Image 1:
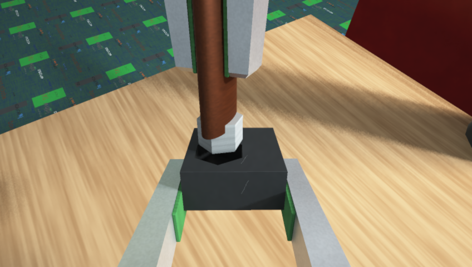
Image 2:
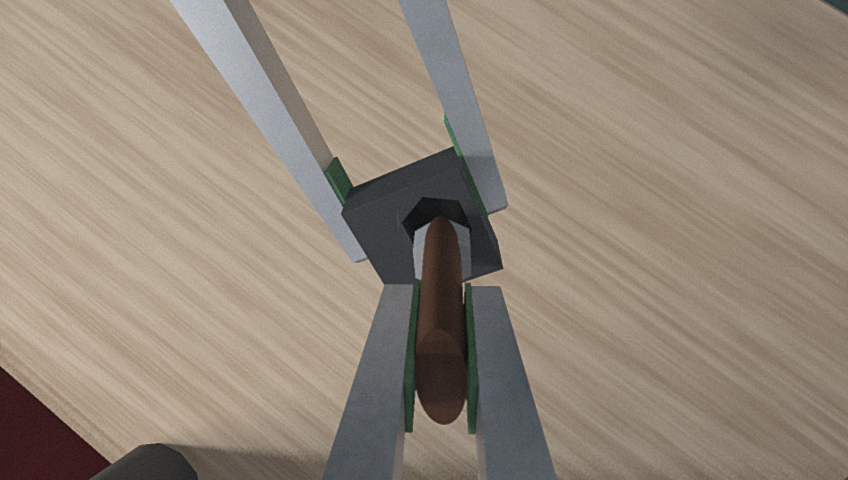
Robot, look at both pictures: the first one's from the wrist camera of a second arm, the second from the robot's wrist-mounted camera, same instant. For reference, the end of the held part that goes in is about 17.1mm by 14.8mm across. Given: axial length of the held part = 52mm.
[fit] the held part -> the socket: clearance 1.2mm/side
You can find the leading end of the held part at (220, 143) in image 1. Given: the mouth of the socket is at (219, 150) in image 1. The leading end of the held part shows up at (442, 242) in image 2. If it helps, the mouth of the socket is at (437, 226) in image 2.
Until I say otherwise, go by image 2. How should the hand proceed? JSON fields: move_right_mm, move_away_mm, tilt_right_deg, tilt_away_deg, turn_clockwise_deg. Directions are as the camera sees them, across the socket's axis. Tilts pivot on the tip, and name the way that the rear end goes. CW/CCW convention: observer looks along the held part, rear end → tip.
{"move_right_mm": -1.6, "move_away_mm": -4.9, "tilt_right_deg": 1, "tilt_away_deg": 3, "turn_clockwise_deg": -20}
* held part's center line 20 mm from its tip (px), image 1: (219, 94)
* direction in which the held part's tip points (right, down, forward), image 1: [0.00, 0.88, 0.48]
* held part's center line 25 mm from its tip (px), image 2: (442, 294)
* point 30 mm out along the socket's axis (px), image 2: (437, 294)
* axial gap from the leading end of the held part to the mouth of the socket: 0.6 mm
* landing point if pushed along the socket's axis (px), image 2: (442, 240)
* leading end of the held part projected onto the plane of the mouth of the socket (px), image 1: (220, 144)
